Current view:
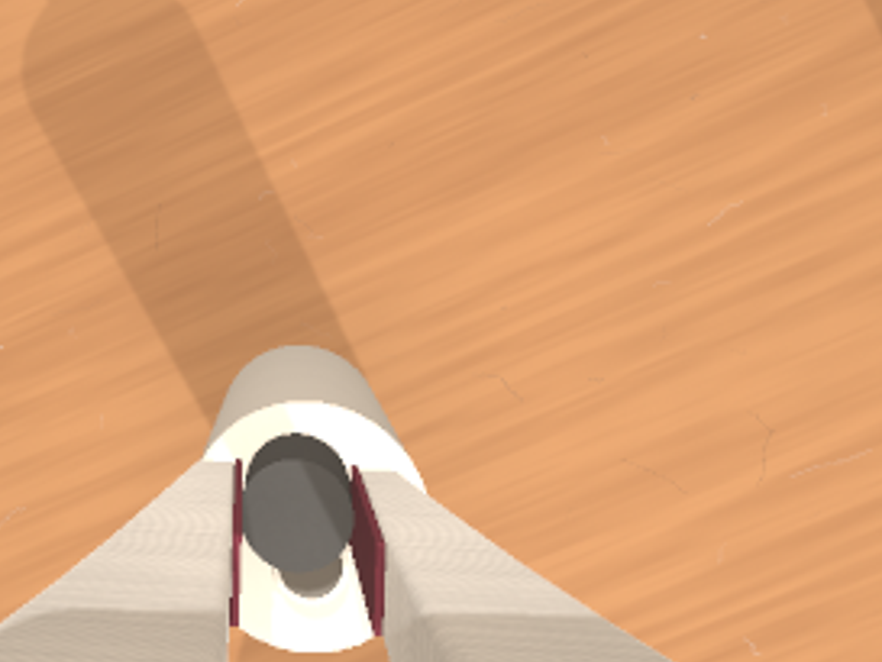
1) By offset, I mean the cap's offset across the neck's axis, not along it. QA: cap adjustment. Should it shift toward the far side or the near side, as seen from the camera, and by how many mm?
Far side, 12 mm

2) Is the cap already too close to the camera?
Yes

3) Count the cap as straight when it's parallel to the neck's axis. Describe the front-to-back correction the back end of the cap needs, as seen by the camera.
Leaning toward the camera

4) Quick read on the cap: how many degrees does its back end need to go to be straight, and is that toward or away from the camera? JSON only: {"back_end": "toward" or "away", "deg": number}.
{"back_end": "toward", "deg": 5}

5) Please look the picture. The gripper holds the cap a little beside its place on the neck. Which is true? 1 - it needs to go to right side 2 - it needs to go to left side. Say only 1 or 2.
1
